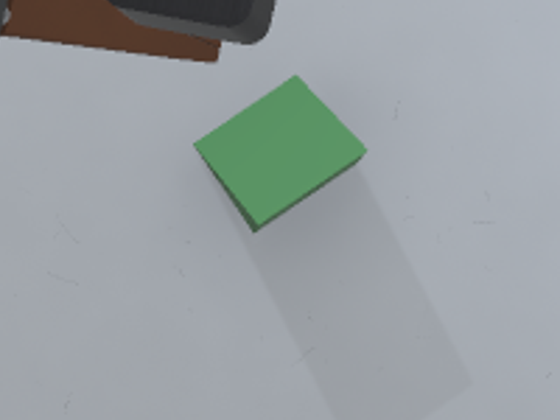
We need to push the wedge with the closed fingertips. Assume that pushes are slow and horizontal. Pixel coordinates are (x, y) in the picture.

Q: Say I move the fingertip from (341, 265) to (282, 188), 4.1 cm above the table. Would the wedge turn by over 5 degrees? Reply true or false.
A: true
